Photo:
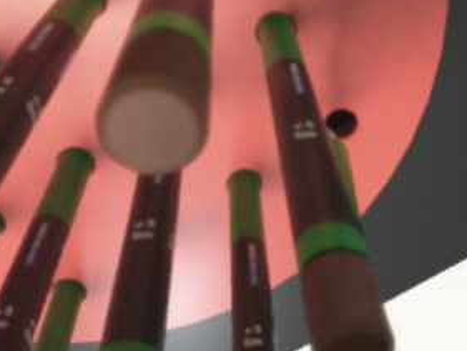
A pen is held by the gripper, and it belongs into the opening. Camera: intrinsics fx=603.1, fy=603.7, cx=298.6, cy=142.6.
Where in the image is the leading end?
(327, 128)
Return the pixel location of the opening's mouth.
(341, 125)
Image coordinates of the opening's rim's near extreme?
(336, 110)
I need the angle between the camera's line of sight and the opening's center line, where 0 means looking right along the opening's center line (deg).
30°
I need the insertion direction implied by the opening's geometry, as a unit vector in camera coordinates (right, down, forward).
[-0.11, -0.49, 0.87]
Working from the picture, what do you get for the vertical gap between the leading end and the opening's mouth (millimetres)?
8.3 mm
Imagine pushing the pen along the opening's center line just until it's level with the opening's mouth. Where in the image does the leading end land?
(322, 115)
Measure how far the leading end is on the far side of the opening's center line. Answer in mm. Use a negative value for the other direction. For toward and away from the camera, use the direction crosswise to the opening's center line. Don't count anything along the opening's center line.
-5.4
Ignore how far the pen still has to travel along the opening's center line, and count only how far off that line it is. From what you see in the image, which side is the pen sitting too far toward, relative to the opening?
The left
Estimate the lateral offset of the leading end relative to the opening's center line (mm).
6.8 mm
